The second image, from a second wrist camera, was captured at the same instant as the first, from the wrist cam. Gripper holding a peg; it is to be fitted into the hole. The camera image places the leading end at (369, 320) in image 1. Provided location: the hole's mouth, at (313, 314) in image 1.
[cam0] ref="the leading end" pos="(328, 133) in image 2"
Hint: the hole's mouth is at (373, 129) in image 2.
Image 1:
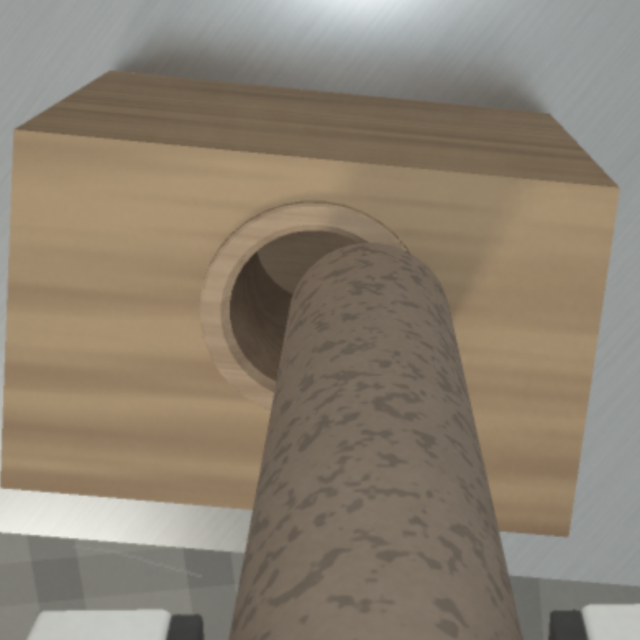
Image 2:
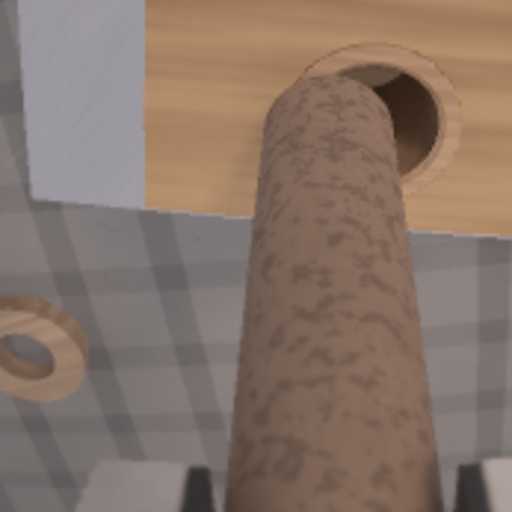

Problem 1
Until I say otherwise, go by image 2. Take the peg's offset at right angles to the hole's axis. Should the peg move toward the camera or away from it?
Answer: away

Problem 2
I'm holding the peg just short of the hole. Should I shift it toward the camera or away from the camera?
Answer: I should shift it away from the camera.

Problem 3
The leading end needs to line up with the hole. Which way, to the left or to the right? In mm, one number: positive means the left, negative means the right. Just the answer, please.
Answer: -8

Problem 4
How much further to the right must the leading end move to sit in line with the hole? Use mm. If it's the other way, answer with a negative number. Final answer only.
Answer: 8
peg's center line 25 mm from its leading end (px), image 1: (370, 395)
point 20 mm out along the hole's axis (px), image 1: (306, 370)
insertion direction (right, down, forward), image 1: [-0.01, -0.20, 0.98]
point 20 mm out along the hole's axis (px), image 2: (379, 193)
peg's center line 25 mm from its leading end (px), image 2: (329, 217)
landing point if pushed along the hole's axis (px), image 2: (328, 128)
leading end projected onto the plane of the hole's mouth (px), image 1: (369, 315)
